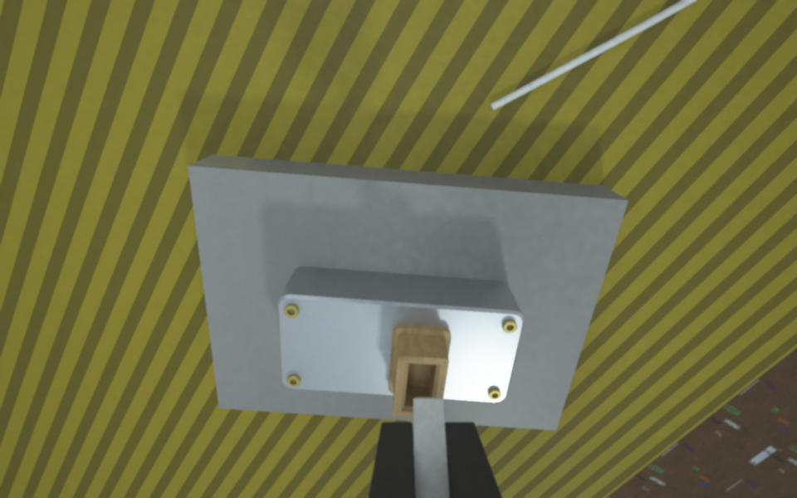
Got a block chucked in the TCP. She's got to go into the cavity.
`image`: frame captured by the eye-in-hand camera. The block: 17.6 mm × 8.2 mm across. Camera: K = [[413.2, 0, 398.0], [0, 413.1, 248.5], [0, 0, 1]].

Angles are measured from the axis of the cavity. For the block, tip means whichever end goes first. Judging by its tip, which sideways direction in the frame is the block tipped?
Right

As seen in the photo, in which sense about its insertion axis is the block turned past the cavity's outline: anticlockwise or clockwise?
anticlockwise

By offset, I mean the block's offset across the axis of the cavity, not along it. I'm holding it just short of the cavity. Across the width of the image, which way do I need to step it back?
To the left.

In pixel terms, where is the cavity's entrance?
[420, 388]

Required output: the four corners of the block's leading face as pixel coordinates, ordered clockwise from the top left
[416, 396], [439, 397], [435, 421], [415, 420]

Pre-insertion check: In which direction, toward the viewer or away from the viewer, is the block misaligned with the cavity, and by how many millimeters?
Toward the viewer, 5.5 mm

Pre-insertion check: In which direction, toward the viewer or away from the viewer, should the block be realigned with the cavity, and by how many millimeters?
Away from the viewer, 5.5 mm

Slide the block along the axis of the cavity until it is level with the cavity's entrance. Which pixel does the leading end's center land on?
[424, 375]

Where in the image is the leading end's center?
[426, 409]

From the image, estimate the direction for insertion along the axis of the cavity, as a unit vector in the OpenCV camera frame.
[0.01, -0.40, 0.92]

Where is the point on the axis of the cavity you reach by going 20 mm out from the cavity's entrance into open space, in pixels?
[422, 438]

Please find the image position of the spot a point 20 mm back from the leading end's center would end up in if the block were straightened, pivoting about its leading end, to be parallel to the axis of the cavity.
[431, 470]

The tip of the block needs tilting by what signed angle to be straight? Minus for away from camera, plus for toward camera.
-20°

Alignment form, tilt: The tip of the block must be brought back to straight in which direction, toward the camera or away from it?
The tip must be brought back 20° away from the camera.

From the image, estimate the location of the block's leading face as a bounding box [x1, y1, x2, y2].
[415, 396, 439, 421]

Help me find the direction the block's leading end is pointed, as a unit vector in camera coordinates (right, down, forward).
[0.02, -0.70, 0.72]

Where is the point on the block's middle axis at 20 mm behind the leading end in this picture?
[429, 485]

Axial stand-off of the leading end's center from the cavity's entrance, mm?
14.7 mm

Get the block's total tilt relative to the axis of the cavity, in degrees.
21°
